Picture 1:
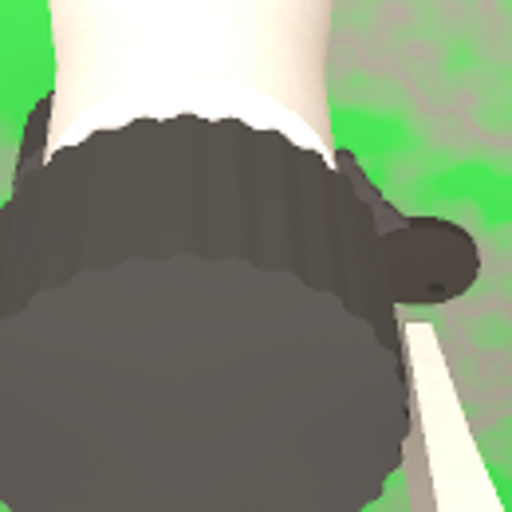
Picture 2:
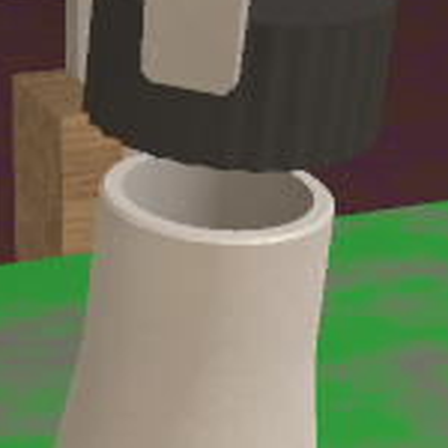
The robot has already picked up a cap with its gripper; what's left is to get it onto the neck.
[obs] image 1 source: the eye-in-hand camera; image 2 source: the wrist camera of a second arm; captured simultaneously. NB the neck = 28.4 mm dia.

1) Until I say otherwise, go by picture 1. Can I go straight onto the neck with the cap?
Yes. It's lined up and straight, so push it straight on.
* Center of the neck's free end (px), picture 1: [189, 207]
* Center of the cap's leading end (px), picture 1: [186, 274]
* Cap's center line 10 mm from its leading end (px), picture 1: [185, 359]
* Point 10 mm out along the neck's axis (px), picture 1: [189, 281]
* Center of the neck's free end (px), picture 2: [218, 189]
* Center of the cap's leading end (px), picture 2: [231, 115]
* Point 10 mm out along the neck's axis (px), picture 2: [227, 112]
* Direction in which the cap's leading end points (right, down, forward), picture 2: [-0.14, 0.96, 0.25]
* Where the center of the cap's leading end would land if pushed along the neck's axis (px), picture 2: [223, 190]
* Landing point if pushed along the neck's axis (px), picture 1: [187, 203]
